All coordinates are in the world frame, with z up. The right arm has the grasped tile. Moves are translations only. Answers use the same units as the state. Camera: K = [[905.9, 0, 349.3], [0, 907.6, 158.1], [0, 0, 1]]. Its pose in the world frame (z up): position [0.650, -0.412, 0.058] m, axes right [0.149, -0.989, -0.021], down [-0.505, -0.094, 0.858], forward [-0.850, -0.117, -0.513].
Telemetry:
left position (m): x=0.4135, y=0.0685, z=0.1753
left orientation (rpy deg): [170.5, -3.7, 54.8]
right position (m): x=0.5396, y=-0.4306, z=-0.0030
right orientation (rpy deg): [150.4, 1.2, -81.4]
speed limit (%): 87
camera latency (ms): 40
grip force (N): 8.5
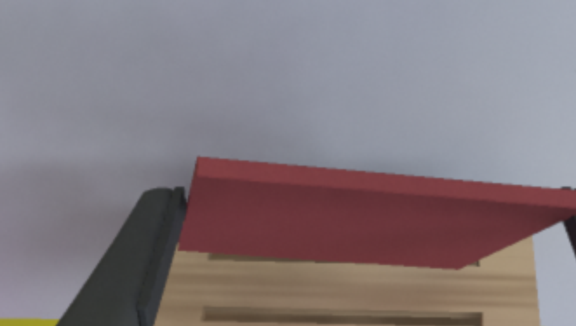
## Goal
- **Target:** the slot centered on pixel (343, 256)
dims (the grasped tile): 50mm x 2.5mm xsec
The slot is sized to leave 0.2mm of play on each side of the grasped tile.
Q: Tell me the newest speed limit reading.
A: 87%

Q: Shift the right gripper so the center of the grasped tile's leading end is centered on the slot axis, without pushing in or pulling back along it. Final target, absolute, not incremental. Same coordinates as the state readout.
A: x=0.5401, y=-0.4342, z=-0.0067

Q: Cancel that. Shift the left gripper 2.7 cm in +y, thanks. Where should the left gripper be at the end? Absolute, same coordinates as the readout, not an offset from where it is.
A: x=0.4135, y=0.0955, z=0.1753
